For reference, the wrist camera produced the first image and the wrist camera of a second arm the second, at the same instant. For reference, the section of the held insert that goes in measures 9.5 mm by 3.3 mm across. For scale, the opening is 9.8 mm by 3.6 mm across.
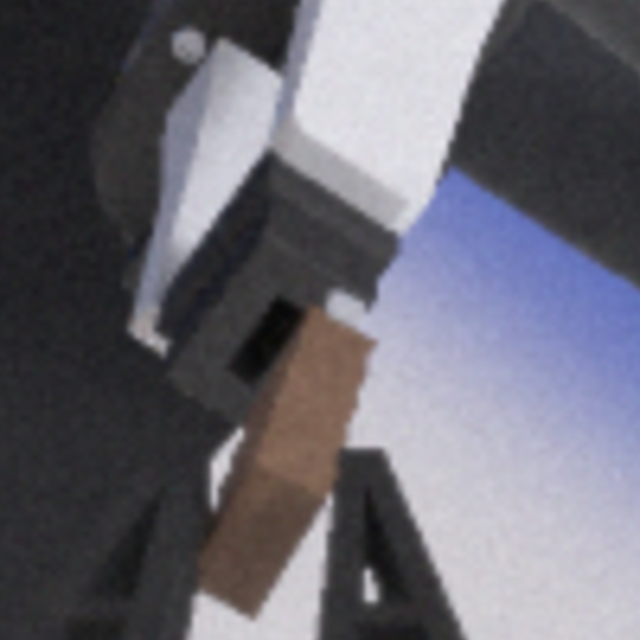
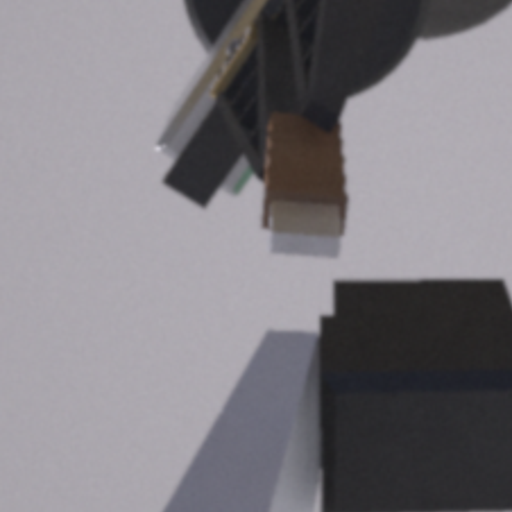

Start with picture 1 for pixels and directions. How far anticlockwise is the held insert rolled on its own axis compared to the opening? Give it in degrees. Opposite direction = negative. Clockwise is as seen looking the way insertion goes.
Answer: 6
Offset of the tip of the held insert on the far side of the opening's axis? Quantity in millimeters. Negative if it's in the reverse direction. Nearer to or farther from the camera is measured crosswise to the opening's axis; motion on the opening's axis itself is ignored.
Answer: -11.8
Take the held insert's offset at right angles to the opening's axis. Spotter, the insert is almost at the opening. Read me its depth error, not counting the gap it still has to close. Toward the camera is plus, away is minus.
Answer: +11.8 mm
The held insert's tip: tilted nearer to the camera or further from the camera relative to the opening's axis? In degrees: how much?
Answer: 3 degrees further
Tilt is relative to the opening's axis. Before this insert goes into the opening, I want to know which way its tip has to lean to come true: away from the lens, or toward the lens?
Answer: Toward the lens
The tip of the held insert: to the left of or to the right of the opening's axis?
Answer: right
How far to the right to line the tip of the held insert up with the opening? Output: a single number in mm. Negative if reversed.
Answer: -5.3
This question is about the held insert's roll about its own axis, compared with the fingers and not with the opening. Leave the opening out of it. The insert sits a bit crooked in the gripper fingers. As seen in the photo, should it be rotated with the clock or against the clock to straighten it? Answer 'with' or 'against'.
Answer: against
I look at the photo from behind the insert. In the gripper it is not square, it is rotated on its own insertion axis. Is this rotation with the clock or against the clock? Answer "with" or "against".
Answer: with
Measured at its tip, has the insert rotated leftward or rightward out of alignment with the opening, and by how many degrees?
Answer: Rightward, 4°
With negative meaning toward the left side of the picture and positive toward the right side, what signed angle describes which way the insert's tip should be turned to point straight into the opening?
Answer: -4°
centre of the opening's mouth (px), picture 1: [266, 341]
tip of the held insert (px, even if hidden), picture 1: [325, 340]
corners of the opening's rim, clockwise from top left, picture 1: [278, 293], [309, 313], [254, 387], [223, 368]
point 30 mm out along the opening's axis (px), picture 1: [240, 485]
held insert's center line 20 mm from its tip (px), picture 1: [293, 430]
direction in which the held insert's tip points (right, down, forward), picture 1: [0.09, -0.38, 0.92]
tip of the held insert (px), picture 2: [305, 245]
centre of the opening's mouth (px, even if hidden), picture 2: [417, 329]
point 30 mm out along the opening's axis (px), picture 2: [399, 230]
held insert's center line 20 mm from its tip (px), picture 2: [304, 182]
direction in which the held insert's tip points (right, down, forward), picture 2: [0.11, 0.46, -0.88]
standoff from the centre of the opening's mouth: 23.9 mm
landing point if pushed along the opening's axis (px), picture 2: [302, 327]
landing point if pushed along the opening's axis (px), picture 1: [337, 237]
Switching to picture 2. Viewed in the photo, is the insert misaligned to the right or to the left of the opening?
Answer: Left
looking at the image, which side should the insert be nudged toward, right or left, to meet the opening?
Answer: right
